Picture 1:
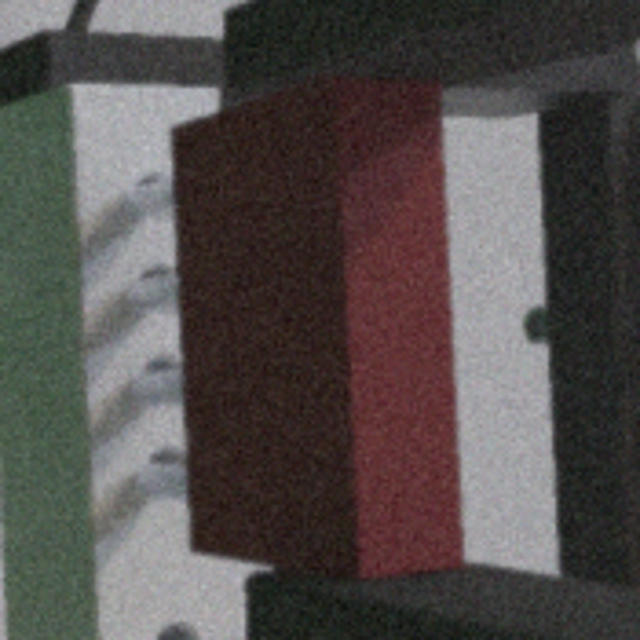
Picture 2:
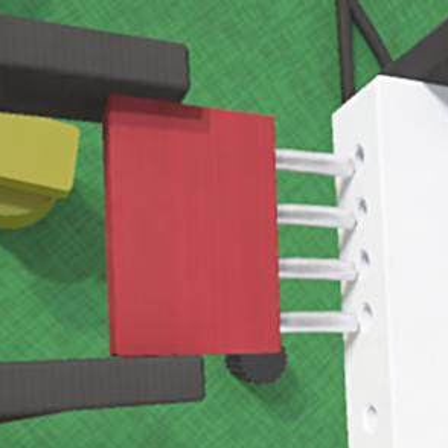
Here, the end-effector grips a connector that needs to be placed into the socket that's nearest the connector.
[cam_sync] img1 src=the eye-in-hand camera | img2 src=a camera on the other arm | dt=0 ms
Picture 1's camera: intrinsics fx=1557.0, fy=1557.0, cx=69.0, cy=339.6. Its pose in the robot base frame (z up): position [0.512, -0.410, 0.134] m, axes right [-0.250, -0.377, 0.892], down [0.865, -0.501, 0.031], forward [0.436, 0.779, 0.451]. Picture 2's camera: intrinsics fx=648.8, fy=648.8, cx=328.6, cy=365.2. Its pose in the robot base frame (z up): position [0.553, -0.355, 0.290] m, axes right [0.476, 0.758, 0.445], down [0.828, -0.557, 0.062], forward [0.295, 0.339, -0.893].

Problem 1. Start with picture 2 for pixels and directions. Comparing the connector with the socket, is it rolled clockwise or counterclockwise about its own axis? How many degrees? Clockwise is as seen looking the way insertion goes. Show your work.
Across its leading end, its midline runs from (349, 158) to (354, 330)
Matched to the socket, that would run from (348, 158) to (354, 330)
So it's rolled about 1° clockwise
Final answer: Clockwise, 1 degree

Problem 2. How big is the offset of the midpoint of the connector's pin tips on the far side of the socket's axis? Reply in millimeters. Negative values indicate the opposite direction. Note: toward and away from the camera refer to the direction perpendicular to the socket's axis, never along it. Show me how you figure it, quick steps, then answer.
Picture 2: leading end at (351, 244), socket at (360, 238)
Picture 1: leading end at (145, 343), socket at (161, 335)
Let g be the gap along the axis, d the offset away from picture 2's camera, and s the offset downward in picture 2
s ≈ 1.0 mm
In picture 2 it looks 1.3 mm out along the axis: 0.88 g + 0.47 d = 1.3
In picture 1 it looks -1.4 mm out along the axis: 0.49 g - 0.86 d - 0.16 s = -1.4
Solving: g = 0.5 mm, d = 1.8 mm
Final answer: 1.8

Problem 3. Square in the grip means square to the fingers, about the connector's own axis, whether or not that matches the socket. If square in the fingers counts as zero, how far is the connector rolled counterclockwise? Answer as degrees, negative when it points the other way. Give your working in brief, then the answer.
Across its leading end, its midline runs from (349, 158) to (354, 330)
Square in the fingers, that would run from (349, 158) to (354, 330)
So it's rolled about 0°
Final answer: 0

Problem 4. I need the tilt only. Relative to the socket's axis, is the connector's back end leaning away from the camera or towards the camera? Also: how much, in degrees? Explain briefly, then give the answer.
If it were straight, the connector would be seen about 63° from end-on
It's seen about 64° from end-on
Its back end leans 64 - 63 = 1° away from the camera, so its leading end points towards the camera
Final answer: Away, 1 degree

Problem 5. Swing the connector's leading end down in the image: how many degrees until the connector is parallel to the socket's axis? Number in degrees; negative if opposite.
-1

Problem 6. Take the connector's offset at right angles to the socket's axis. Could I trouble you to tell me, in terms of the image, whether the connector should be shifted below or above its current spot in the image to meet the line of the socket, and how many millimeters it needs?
Above, 1.0 mm

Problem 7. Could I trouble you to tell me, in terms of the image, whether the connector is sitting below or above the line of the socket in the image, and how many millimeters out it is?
Below, 1.0 mm
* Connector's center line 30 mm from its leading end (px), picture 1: (348, 329)
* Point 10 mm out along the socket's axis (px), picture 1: (221, 333)
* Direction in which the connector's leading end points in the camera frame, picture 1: [-0.42, 0.03, 0.91]
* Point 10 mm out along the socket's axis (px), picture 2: (300, 236)
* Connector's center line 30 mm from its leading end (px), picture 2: (154, 234)
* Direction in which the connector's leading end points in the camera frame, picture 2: [0.91, -0.03, 0.42]
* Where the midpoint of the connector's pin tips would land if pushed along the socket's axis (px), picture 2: (355, 244)
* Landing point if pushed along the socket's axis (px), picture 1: (142, 343)

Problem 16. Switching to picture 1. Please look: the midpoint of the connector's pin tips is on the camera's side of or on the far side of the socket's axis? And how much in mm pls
Camera's side, 1.9 mm

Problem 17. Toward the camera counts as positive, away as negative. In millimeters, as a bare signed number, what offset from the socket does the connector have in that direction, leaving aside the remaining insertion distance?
1.9
